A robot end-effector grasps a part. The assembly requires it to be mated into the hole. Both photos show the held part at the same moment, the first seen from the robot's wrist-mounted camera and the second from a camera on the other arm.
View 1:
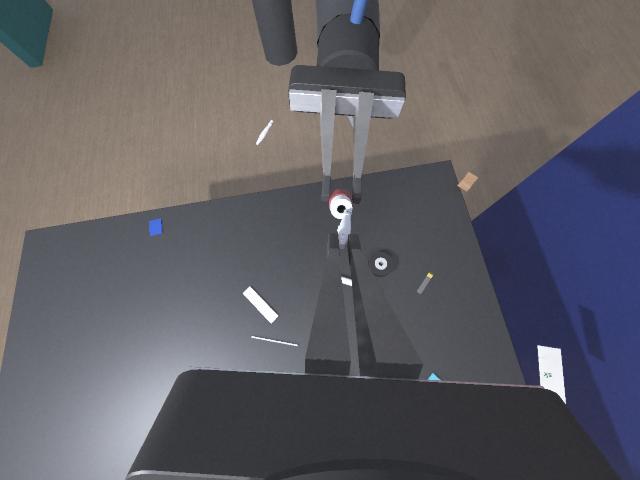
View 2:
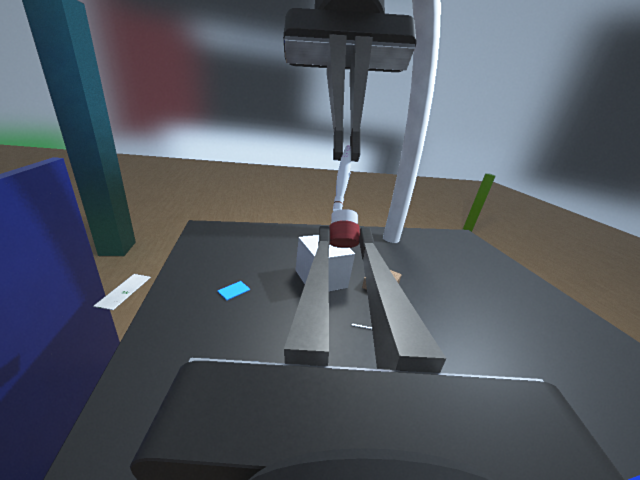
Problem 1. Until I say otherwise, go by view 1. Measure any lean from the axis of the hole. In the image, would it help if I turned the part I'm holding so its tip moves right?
No

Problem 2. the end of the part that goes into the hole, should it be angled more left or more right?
left

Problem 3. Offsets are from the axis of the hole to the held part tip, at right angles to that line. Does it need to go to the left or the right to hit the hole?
left

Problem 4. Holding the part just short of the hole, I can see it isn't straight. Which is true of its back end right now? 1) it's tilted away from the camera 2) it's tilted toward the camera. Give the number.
2

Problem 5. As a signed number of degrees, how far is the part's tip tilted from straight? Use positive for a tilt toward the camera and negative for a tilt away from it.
-2°

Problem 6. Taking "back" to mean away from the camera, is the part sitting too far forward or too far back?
too far back

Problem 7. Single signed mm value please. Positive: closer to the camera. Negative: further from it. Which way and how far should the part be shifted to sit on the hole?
2

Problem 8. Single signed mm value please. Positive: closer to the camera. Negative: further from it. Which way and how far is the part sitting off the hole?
-2
